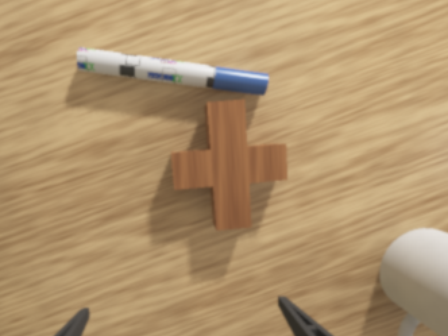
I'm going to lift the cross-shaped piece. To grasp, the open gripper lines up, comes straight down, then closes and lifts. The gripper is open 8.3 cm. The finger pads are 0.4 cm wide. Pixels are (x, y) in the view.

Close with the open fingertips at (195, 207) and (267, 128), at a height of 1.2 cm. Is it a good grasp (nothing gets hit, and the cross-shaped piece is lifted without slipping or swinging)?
Yes
